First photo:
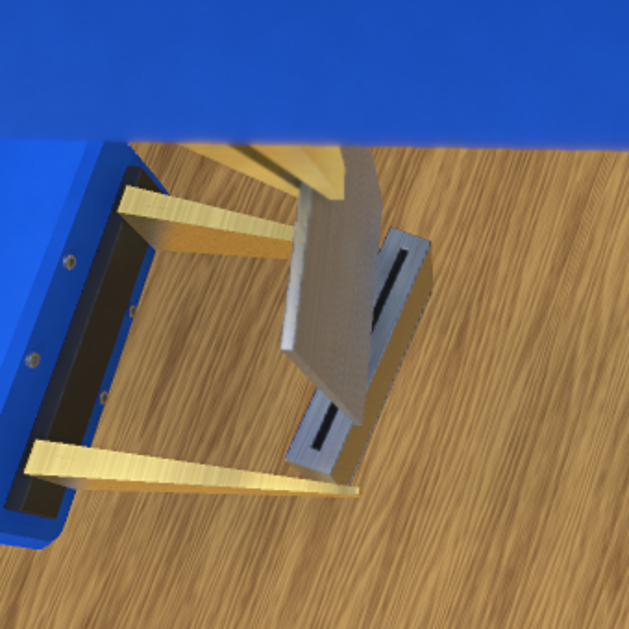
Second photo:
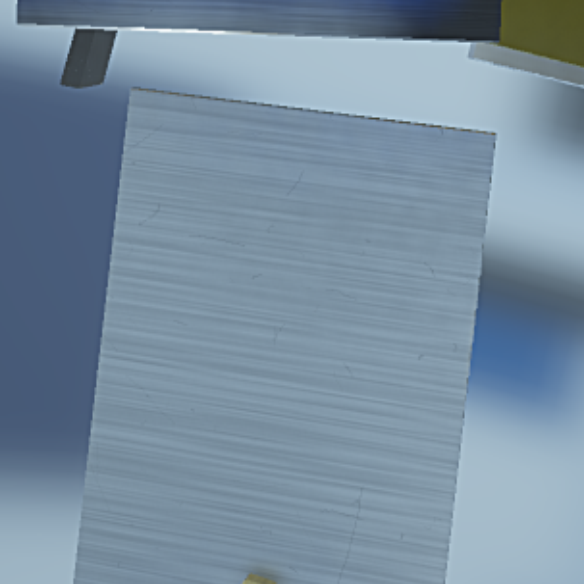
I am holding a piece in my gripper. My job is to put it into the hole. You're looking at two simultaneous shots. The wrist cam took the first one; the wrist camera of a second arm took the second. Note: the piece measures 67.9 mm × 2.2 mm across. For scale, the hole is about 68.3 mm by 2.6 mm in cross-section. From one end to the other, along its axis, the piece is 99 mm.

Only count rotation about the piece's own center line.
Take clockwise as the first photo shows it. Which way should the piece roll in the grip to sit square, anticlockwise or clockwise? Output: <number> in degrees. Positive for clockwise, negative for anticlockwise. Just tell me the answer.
-2
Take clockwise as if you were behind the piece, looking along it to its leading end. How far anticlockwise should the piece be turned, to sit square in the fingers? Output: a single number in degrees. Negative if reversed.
+2
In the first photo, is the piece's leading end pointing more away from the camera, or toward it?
away
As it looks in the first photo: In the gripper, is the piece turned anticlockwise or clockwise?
clockwise
